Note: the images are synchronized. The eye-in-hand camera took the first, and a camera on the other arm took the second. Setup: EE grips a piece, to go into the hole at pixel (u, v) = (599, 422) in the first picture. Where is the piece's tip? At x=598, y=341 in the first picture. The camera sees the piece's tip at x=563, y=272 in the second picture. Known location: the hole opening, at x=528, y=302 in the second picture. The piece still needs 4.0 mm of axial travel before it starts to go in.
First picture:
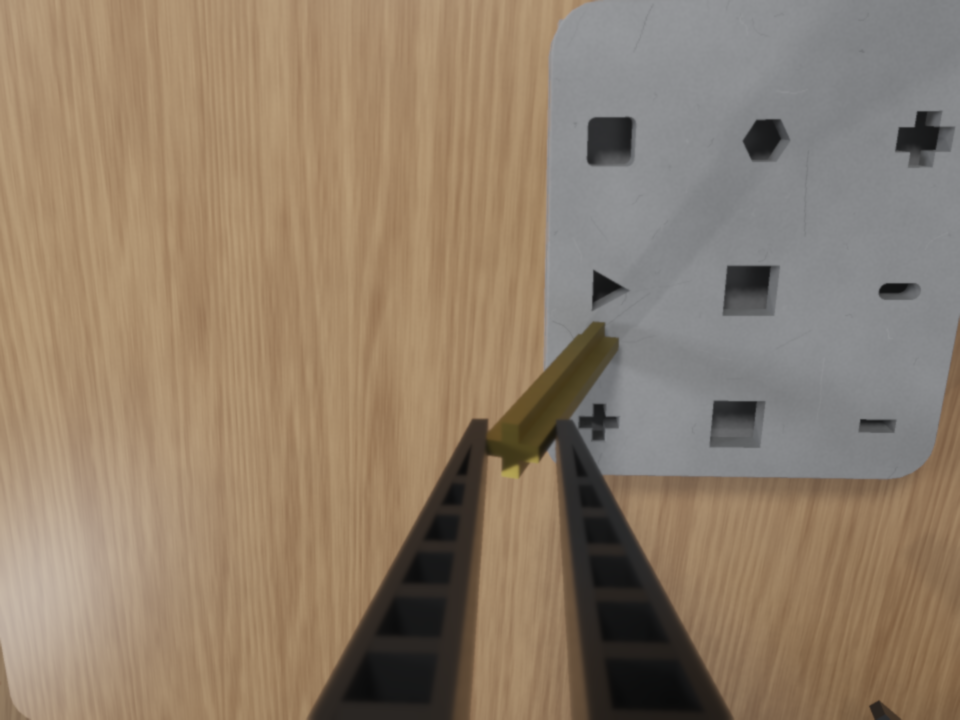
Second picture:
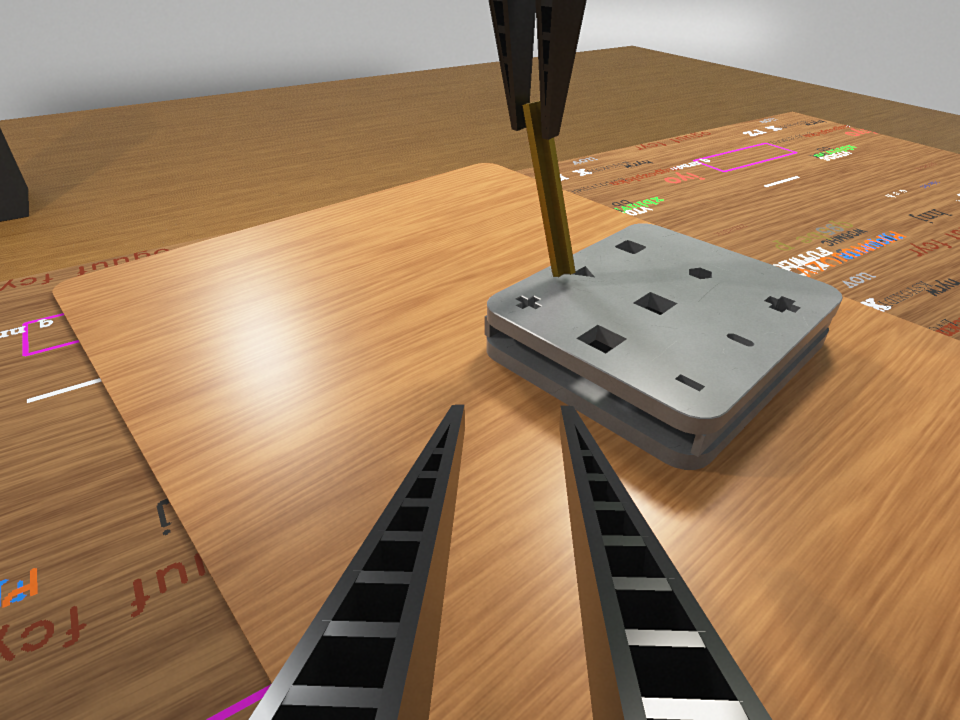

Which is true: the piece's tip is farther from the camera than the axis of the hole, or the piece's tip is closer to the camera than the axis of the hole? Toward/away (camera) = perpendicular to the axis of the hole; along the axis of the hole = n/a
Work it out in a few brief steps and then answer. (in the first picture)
The first picture: tip at x=598, y=341, hole at x=599, y=422
The second picture: tip at x=563, y=272, hole at x=528, y=302
Let g be the gap along the axis, d the offset away from the first picture's camera, and s the offset to the right in the first picture
s ≈ 5.4 mm
In the first picture it looks -21.2 mm out along the axis: 0.4 g + 0.91 d - 0.03 s = -21.2
In the second picture it looks 13.9 mm out along the axis: 0.86 g - 0.47 d - 0.21 s = 13.9
Solving: g = 3.9 mm, d = -24.8 mm
Final answer: Closer
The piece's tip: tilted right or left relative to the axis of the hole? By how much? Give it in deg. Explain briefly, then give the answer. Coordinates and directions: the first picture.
Tip at x=598, y=341
50 mm back along its center line: x=544, y=408
If it were straight, that would be at x=620, y=413
The difference has a component of 72.1 px left
At about 4.8 px/mm, that's 72.1 / 4.8 = 15.0 mm
Its rear end leans asin(15.0 / 50) = 17° that way, so its tip points right
Final answer: Right, 17°
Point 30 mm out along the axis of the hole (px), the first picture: x=610, y=470
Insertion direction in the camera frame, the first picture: [0.05, -0.32, 0.95]
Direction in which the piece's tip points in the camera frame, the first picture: [0.36, -0.30, 0.88]
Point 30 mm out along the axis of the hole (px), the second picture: x=532, y=237
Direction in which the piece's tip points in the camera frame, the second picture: [0.22, 0.90, 0.39]
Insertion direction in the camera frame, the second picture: [0.00, 0.80, 0.60]
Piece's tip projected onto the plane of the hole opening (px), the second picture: x=563, y=280
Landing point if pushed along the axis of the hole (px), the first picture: x=597, y=337
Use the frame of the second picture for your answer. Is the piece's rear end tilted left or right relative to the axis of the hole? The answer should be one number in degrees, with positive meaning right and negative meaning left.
-14
